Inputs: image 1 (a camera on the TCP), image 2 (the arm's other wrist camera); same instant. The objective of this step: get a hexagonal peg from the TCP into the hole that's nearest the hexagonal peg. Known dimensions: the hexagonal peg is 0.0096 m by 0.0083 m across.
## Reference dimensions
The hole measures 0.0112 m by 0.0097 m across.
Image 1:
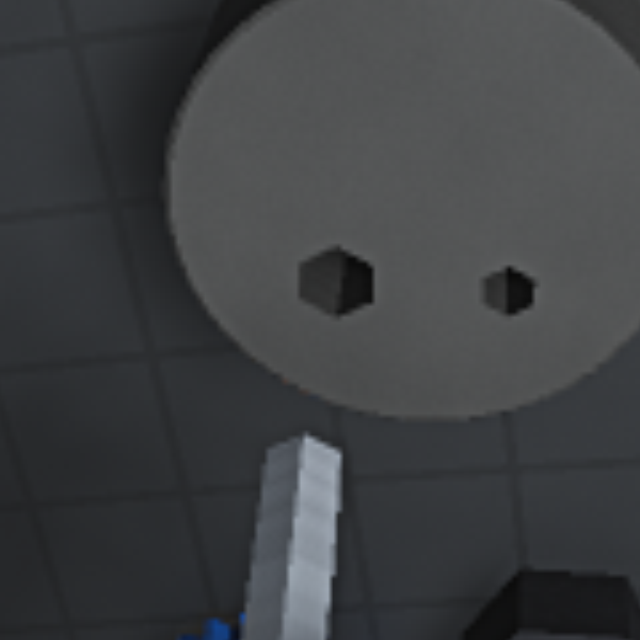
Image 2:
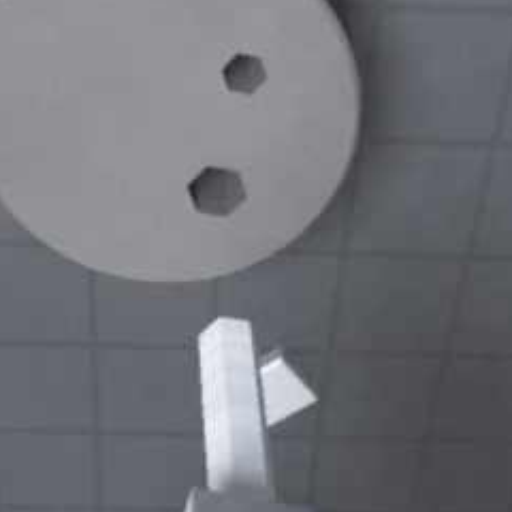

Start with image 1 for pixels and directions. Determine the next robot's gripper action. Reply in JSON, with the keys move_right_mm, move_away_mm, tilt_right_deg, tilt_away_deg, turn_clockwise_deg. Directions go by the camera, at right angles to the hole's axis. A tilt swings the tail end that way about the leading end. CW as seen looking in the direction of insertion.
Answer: {"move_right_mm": 0.3, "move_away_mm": -1.4, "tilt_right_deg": -2, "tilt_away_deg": -2, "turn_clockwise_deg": -1}
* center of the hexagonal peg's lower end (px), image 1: [303, 468]
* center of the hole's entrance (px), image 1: [336, 282]
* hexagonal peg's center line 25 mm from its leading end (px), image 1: [287, 613]
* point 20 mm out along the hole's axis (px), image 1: [323, 362]
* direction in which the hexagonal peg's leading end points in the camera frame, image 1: [0.08, -0.72, 0.69]
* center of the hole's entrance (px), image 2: [217, 191]
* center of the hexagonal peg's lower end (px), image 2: [228, 340]
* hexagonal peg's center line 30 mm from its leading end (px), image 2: [240, 471]
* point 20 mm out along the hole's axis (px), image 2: [219, 258]
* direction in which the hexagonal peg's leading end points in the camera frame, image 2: [-0.06, -0.74, 0.68]
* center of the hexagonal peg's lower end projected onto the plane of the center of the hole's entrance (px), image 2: [224, 195]
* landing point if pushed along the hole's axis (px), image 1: [332, 291]

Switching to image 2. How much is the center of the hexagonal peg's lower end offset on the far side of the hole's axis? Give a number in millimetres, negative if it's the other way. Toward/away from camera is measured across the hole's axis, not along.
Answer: 1

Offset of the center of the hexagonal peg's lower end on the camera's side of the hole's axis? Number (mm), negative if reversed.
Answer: -1
